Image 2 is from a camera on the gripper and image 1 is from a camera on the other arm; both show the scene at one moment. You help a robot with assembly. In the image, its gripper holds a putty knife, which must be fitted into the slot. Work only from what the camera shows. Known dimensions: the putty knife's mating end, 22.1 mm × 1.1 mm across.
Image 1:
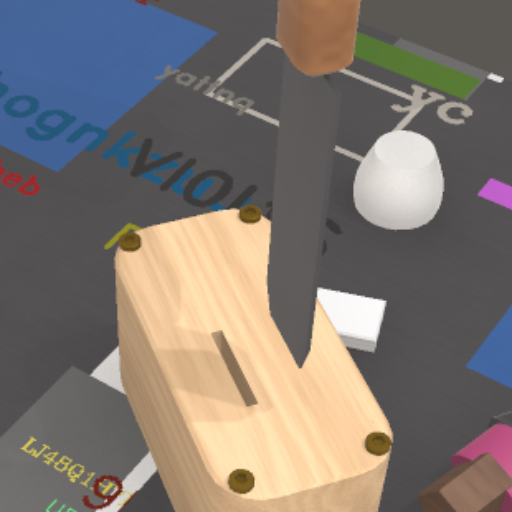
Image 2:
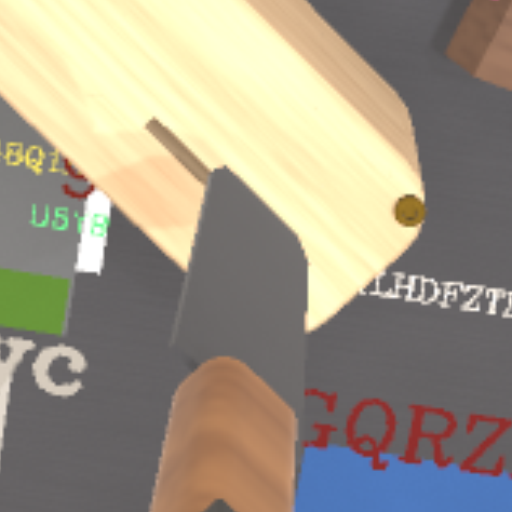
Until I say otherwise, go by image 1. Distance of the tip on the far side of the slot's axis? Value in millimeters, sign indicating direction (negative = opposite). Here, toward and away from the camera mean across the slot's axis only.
-4.6

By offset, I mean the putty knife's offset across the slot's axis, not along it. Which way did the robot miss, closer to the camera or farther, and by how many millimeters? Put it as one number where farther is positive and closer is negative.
-4.6 mm

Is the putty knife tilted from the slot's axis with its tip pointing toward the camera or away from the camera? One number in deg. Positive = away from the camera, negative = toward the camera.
0

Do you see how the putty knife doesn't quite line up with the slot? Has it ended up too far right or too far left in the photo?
It's ended up too far right.

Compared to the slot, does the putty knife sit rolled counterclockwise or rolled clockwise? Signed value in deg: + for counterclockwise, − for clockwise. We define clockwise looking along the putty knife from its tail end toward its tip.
0
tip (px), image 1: (285, 340)
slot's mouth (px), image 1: (233, 367)
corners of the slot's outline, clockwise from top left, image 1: (210, 332), (221, 330), (258, 403), (246, 406)
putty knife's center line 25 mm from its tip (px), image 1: (293, 256)
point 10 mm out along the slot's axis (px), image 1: (235, 337)
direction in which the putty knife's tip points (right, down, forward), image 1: [0.00, 0.61, 0.79]
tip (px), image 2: (261, 201)
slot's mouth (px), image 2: (197, 168)
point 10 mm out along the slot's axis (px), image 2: (192, 187)
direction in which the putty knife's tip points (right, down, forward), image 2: [-0.03, -0.22, 0.97]
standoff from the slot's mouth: 15.0 mm
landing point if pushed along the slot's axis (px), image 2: (264, 171)
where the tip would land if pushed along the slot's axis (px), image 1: (280, 386)
